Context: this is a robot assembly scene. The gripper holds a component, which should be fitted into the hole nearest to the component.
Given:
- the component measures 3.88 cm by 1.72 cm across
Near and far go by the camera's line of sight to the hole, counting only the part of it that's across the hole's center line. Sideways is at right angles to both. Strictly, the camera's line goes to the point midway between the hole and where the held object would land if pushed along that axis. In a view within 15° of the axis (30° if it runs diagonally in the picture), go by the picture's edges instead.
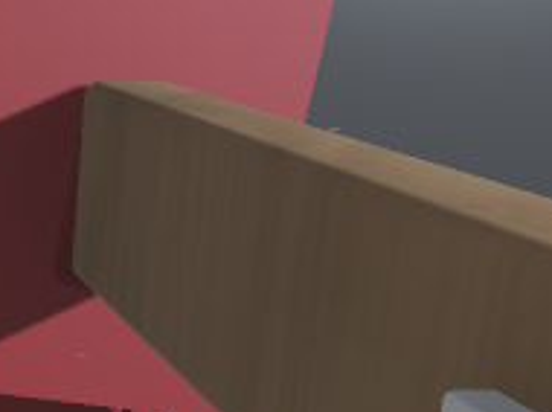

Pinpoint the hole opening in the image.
(119, 190)

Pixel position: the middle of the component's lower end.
(122, 181)

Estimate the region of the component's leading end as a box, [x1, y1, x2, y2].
[71, 81, 175, 278]

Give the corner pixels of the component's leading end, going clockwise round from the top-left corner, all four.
(85, 81), (175, 81), (158, 278), (71, 278)

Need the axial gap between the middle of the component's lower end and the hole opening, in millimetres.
2.6 mm

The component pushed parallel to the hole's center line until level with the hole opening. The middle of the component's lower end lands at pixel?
(117, 179)

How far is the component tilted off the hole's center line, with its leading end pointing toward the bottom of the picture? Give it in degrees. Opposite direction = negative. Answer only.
-0.3

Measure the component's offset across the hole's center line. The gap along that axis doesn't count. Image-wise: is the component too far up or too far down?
Too far up

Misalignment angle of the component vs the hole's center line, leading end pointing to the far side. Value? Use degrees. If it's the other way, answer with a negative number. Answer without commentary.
-1.5

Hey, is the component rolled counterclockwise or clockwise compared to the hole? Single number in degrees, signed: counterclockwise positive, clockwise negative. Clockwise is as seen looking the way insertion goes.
7.4

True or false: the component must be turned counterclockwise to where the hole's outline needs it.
False

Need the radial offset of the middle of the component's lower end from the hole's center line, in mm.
2.2 mm
